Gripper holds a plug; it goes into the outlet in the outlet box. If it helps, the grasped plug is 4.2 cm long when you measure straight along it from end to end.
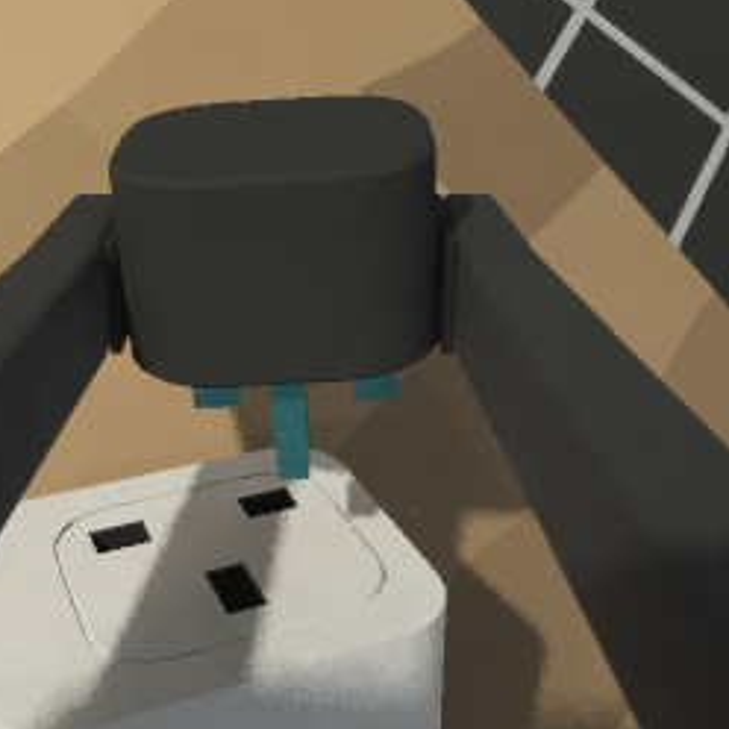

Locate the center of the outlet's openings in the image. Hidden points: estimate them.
[217, 555]
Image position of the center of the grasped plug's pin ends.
[295, 433]
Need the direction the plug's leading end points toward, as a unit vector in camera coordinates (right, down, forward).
[0.06, 0.94, 0.33]
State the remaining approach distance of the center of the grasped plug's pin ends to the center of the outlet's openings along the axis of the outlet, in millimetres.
18 mm
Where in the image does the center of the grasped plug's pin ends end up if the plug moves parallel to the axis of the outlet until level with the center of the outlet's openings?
[296, 547]
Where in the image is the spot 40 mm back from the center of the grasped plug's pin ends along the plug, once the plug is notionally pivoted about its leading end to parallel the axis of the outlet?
[294, 143]
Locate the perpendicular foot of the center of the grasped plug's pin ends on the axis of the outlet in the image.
[213, 441]
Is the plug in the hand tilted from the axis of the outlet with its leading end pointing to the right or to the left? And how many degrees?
right, 3.7 degrees
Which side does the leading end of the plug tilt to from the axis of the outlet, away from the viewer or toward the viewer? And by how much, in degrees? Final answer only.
away, 1.3 degrees
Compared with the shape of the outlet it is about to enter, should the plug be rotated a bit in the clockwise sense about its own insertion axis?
No
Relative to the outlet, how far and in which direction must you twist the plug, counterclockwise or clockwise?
Twist it 23.0° counterclockwise.
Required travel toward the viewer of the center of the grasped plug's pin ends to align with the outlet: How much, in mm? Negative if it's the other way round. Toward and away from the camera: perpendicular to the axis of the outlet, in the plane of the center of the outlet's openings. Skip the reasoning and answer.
1
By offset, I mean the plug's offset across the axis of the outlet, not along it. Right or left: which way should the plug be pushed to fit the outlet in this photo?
It should be pushed to the left.
